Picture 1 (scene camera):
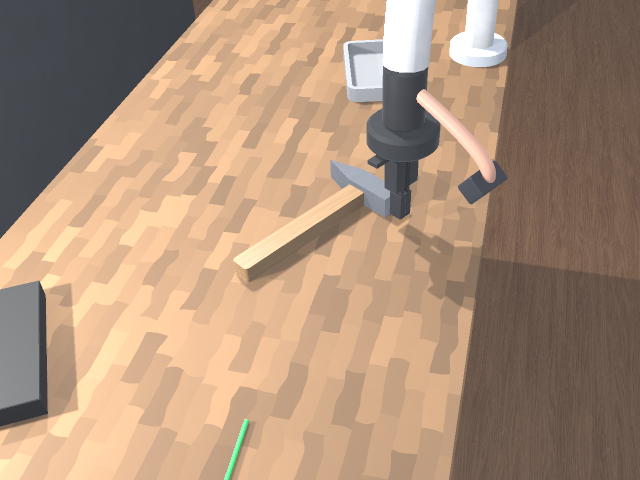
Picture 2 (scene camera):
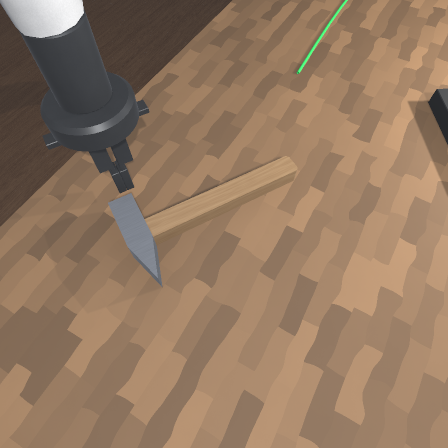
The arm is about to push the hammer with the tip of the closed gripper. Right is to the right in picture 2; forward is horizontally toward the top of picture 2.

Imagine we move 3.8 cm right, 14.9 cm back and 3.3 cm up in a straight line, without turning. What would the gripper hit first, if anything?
The hammer
